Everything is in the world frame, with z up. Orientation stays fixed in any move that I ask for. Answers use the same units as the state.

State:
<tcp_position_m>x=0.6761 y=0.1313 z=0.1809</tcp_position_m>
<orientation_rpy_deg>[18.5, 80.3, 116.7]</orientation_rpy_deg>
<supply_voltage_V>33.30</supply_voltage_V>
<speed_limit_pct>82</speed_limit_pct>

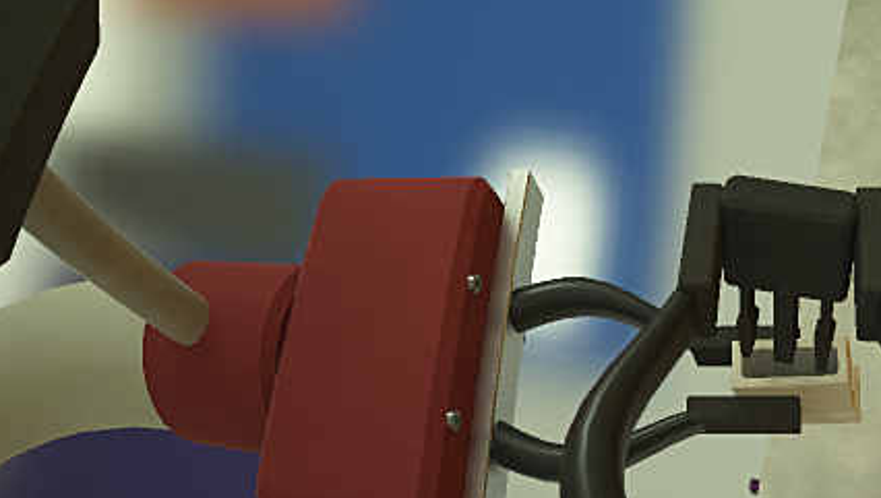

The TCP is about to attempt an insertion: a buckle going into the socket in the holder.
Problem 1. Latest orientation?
[18.5, 80.3, 116.7]
